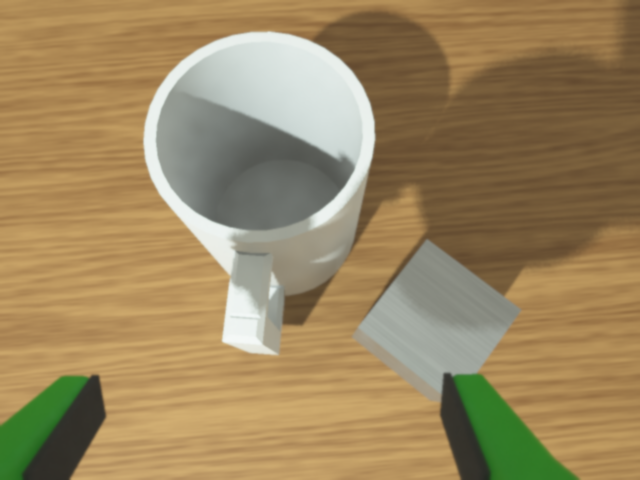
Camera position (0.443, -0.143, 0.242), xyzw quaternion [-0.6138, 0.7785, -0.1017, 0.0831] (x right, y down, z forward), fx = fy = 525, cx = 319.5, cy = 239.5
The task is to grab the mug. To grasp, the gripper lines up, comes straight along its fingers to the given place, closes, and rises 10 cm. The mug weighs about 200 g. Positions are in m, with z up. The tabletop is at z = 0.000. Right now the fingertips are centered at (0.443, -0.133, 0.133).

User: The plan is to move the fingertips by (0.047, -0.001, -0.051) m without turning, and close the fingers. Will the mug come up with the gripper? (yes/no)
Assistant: yes
